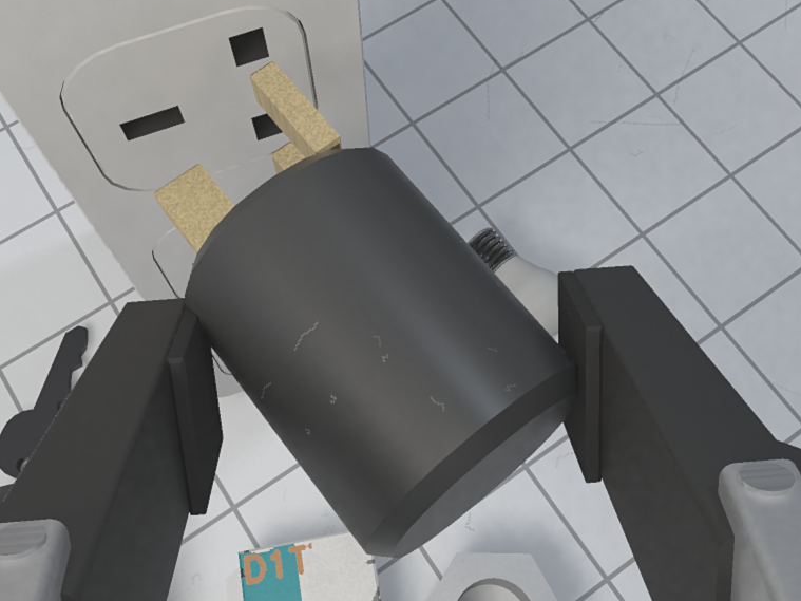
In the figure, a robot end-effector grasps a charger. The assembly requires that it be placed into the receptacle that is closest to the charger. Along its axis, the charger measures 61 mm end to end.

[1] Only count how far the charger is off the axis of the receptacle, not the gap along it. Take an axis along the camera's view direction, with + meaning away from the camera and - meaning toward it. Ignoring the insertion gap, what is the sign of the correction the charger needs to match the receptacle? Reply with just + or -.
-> +

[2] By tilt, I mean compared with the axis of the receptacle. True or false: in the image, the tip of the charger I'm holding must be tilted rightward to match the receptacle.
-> True

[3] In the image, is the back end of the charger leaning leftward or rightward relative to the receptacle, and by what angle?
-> Rightward, 17°
